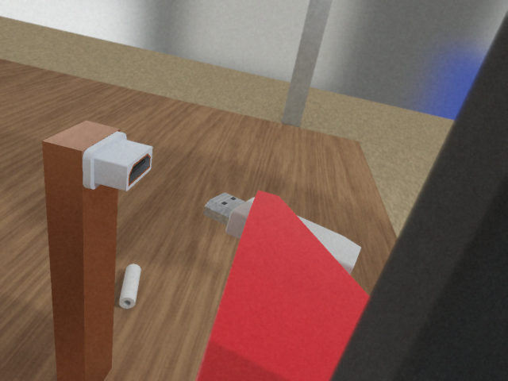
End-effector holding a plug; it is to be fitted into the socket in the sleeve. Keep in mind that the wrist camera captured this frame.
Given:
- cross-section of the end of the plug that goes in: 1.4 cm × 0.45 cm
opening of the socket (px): x=140, y=167
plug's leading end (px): x=215, y=201
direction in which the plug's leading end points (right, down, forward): [-0.88, -0.39, 0.27]
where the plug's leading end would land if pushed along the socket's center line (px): x=139, y=182
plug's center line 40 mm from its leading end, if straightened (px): x=339, y=234

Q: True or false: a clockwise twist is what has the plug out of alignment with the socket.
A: True

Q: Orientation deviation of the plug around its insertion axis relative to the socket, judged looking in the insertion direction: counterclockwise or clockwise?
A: clockwise

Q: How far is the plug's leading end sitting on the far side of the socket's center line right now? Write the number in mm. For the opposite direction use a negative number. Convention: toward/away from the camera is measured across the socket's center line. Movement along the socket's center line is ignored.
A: 2.5

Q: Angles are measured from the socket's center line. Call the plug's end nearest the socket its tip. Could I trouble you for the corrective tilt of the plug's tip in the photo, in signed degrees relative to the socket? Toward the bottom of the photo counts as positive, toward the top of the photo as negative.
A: +9.5°

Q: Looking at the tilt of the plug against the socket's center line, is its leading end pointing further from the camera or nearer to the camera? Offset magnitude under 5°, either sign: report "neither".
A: further
